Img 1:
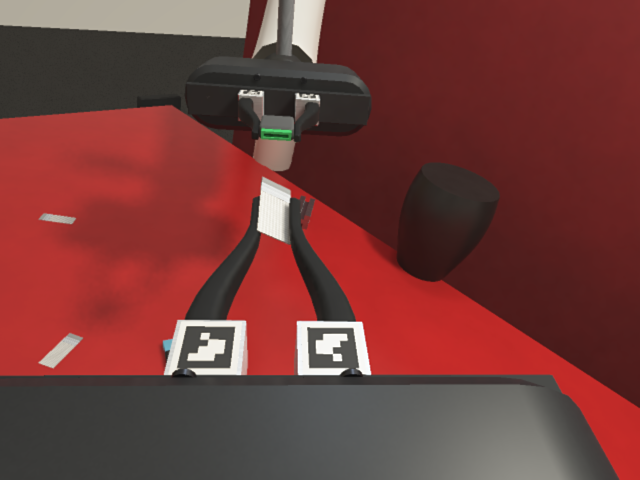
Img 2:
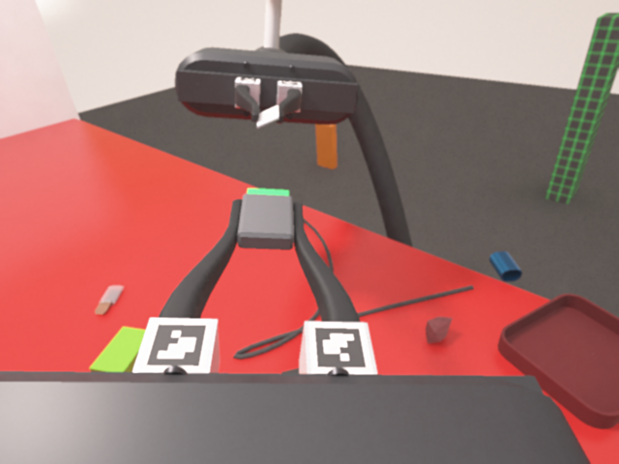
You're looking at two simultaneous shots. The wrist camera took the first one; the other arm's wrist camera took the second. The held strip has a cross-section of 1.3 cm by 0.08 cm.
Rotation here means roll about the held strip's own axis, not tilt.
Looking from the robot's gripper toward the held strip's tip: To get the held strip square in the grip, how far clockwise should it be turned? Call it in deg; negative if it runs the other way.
-27.3
